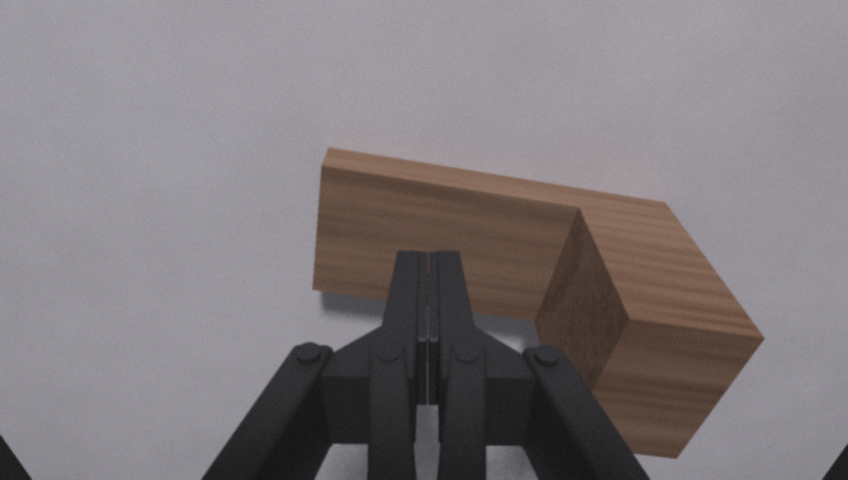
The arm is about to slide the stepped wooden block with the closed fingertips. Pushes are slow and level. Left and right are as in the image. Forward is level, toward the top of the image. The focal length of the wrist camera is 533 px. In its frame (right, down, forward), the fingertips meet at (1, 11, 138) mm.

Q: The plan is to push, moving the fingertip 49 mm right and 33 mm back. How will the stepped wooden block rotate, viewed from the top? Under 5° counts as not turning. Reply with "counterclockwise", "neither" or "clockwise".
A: counterclockwise

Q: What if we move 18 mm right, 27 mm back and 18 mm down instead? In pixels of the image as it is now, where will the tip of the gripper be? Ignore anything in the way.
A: (485, 314)
